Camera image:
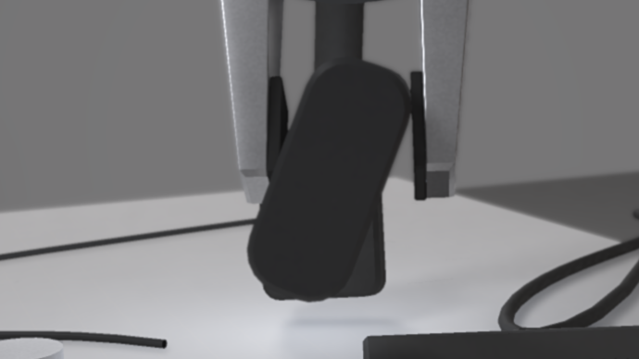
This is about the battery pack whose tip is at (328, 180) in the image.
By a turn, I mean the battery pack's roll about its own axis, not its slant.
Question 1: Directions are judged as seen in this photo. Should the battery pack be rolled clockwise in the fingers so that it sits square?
No

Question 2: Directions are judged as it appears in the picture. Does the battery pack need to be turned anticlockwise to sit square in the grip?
Yes

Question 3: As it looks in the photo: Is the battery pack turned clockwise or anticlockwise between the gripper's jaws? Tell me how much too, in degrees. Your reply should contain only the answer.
23° clockwise

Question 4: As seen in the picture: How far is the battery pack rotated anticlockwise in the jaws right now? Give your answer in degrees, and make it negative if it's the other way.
-23
